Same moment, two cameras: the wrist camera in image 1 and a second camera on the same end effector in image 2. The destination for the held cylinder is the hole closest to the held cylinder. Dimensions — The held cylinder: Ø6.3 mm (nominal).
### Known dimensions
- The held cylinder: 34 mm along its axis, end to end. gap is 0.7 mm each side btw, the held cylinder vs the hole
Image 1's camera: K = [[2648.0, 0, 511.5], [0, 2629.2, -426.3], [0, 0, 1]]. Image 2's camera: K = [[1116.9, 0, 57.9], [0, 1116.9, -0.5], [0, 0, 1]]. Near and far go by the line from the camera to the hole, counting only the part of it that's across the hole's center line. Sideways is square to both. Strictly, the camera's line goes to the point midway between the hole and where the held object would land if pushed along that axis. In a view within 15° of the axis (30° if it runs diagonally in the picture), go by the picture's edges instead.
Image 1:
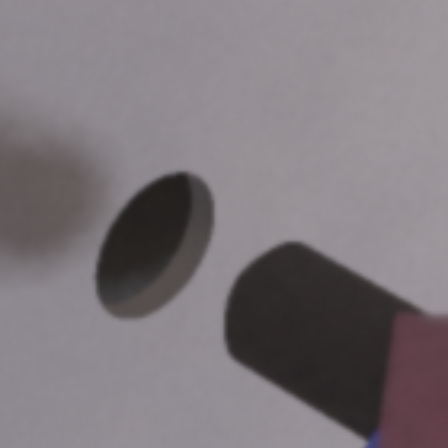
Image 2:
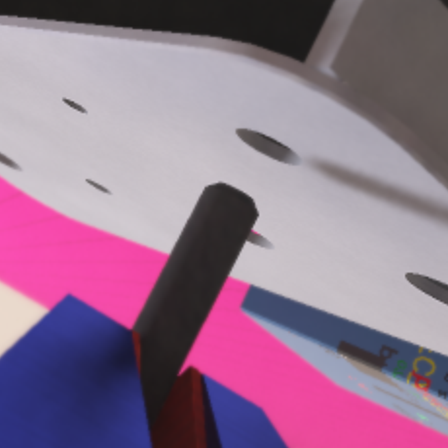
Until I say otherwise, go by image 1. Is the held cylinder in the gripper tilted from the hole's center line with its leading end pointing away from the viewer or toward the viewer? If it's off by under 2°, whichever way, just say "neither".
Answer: neither
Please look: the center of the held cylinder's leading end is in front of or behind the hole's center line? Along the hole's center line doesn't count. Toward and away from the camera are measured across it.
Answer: behind
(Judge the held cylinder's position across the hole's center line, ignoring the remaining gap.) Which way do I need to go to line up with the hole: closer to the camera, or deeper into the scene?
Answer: Closer to the camera.
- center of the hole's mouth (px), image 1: (156, 245)
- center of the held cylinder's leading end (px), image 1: (255, 293)
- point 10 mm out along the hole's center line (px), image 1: (300, 335)
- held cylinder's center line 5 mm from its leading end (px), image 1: (331, 338)
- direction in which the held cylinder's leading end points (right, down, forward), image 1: [-0.77, -0.26, 0.59]
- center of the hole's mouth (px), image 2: (268, 147)
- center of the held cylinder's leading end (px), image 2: (236, 192)
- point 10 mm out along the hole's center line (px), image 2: (227, 230)
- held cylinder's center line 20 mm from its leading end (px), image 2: (147, 365)
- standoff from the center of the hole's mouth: 5.8 mm
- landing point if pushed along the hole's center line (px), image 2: (260, 144)
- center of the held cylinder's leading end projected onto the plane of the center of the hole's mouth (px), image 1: (174, 243)
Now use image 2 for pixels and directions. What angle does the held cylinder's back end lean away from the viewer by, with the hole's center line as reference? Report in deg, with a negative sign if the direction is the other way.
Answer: 1
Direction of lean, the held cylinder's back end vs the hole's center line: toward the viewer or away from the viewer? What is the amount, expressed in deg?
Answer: away, 1°
